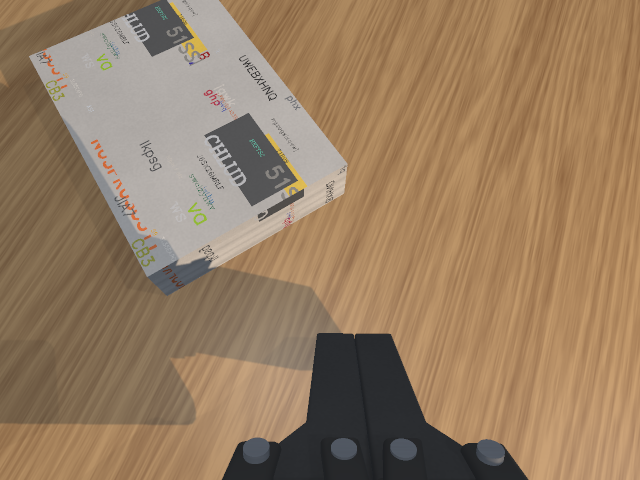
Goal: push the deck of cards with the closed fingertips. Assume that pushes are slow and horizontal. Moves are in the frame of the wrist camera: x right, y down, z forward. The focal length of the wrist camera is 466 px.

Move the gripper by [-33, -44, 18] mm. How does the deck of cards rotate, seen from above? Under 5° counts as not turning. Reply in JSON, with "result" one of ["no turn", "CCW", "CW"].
{"result": "no turn"}
